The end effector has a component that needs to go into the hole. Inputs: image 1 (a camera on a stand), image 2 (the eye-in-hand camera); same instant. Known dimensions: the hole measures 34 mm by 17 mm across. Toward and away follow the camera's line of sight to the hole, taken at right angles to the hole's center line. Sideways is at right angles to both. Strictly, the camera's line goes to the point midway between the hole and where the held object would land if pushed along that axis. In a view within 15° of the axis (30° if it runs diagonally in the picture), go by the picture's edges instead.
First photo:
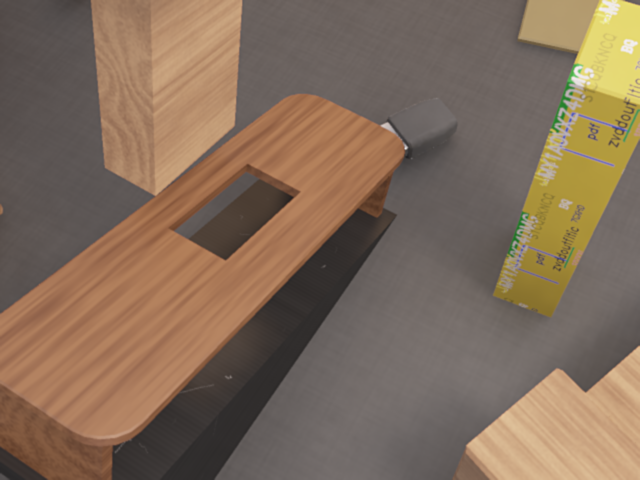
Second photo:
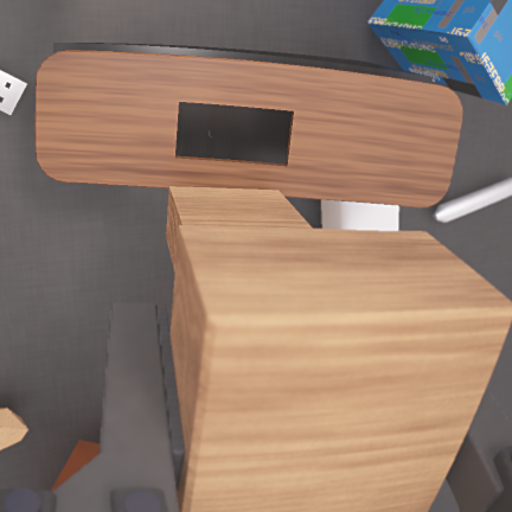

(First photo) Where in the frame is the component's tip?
[171, 146]

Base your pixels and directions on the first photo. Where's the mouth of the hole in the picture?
[237, 209]

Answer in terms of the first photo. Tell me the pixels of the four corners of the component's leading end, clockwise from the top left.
[104, 167], [186, 101], [234, 126], [155, 195]

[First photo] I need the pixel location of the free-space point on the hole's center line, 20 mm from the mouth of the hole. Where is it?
[246, 145]

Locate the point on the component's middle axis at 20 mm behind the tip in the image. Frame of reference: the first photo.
[171, 83]

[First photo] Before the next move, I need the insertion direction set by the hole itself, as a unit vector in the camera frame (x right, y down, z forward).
[-0.17, 0.73, 0.66]

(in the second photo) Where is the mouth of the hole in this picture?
[234, 134]

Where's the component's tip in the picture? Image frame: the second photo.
[222, 213]

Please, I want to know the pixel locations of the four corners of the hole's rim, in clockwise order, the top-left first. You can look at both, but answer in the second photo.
[178, 101], [294, 111], [287, 166], [175, 158]

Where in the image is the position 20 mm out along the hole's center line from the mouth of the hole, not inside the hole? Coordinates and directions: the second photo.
[242, 150]

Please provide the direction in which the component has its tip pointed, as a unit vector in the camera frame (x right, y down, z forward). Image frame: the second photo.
[-0.08, -0.38, 0.92]

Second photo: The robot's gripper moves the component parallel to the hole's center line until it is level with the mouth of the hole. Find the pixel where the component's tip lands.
[220, 205]

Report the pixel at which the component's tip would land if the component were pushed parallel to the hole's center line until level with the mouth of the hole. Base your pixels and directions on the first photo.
[170, 166]

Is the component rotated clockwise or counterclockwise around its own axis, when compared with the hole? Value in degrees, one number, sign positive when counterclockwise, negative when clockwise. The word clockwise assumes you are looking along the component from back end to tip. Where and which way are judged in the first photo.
0

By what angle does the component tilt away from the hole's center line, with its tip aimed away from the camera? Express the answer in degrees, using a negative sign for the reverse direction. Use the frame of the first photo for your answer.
5

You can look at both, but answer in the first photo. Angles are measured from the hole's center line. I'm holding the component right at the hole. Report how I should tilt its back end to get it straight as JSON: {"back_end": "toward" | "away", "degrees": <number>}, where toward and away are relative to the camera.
{"back_end": "away", "degrees": 5}

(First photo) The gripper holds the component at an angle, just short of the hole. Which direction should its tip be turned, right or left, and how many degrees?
Left, 3 degrees

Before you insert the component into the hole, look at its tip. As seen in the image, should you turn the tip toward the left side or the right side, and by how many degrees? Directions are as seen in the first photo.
The left side, 3 degrees

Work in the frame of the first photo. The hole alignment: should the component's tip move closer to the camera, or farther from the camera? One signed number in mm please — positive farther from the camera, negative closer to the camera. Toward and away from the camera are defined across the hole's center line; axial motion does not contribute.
-14

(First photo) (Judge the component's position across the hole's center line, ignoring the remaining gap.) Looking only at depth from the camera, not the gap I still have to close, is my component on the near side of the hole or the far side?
It's on the far side.

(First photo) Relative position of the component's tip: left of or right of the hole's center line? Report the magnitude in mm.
18 mm left

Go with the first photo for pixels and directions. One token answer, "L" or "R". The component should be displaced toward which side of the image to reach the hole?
R

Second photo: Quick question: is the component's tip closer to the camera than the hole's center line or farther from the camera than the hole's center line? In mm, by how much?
20 mm farther

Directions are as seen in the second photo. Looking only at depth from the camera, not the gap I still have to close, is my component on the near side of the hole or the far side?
It's on the far side.
